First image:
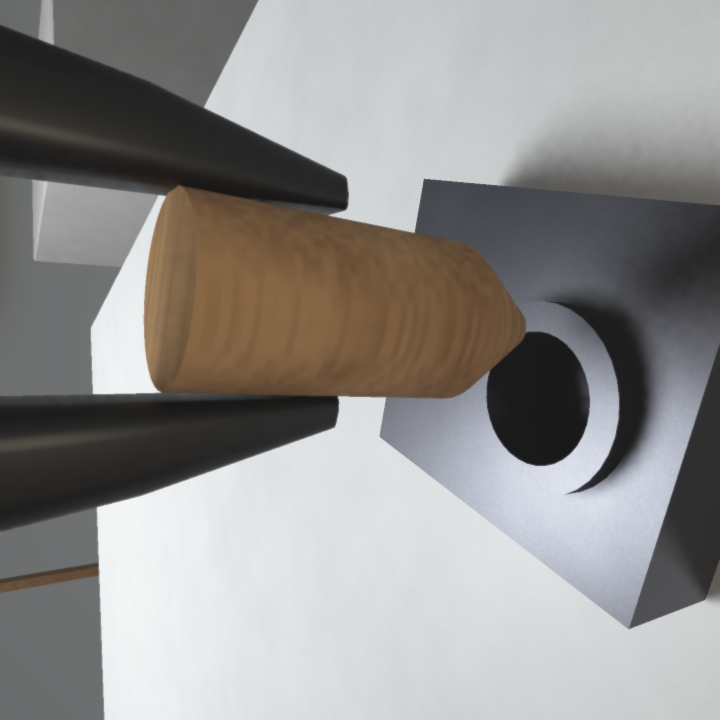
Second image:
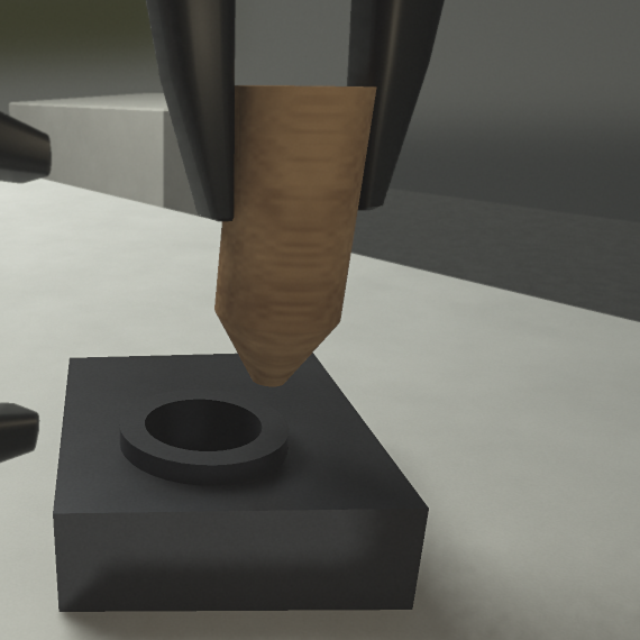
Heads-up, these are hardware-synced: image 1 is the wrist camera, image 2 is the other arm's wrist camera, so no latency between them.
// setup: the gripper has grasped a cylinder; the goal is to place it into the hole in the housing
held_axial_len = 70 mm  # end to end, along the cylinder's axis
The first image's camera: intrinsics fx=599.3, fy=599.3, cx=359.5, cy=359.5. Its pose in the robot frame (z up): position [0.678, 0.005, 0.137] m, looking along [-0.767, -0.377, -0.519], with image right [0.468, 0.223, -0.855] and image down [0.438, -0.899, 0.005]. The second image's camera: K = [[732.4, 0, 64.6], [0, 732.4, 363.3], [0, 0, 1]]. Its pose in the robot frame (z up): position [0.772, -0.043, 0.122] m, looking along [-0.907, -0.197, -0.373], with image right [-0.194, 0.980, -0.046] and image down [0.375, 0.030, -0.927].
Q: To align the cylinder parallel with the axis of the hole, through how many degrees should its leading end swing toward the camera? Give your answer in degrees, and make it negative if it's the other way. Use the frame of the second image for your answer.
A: -1
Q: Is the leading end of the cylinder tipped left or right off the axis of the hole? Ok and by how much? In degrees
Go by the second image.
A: left, 3°
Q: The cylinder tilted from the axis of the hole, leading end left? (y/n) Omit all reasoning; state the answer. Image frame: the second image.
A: yes
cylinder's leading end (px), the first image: (511, 327)
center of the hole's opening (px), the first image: (533, 398)
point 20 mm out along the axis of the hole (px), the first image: (465, 402)
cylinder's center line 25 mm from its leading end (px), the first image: (414, 317)
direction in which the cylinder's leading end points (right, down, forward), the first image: [0.85, 0.05, 0.52]
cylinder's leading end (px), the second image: (268, 380)
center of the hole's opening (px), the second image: (202, 423)
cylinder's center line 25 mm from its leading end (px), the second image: (279, 285)
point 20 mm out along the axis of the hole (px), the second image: (204, 352)
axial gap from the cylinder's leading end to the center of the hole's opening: 12.1 mm
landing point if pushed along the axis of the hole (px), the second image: (265, 423)
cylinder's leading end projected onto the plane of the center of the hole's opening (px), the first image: (551, 329)
